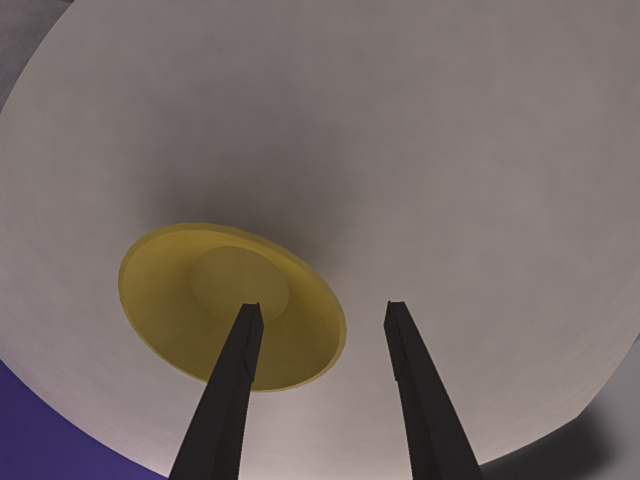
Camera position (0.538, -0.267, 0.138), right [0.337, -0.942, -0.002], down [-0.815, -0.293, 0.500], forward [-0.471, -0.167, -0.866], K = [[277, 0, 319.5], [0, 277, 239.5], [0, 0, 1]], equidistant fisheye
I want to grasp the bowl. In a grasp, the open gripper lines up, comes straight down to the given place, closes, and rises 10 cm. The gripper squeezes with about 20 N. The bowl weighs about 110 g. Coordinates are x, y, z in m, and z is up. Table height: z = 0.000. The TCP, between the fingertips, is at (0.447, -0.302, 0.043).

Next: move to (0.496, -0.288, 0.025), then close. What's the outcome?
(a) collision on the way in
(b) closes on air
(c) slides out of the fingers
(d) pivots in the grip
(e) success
a

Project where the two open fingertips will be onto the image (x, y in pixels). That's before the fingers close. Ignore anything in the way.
(264, 204) and (399, 203)
